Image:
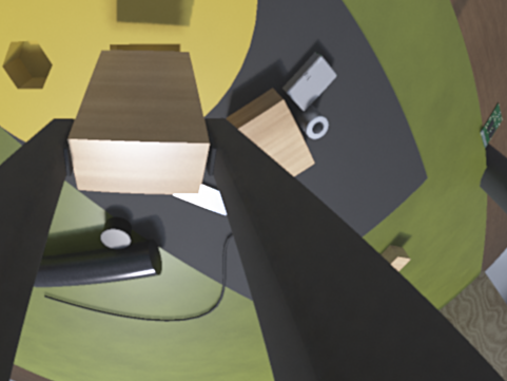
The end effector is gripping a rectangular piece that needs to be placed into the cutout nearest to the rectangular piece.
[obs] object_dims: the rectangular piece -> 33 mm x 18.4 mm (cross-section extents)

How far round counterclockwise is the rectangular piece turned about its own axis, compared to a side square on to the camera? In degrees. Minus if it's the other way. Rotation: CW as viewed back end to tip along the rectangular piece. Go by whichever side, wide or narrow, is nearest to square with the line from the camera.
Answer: +3
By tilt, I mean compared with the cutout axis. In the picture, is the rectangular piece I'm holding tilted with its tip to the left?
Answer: Yes
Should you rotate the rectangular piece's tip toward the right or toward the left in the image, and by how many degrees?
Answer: Toward the right, 2°
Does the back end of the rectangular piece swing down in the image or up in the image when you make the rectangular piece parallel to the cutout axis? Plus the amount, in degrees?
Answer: Up, 11°
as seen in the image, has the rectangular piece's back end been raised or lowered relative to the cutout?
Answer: it's been lowered.
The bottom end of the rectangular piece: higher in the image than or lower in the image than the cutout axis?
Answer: Higher
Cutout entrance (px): (145, 63)
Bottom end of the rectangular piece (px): (144, 72)
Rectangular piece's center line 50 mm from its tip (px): (138, 166)
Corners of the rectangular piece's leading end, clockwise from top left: (101, 50), (189, 51), (185, 93), (104, 91)
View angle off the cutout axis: 15°
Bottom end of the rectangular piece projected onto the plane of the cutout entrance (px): (148, 56)
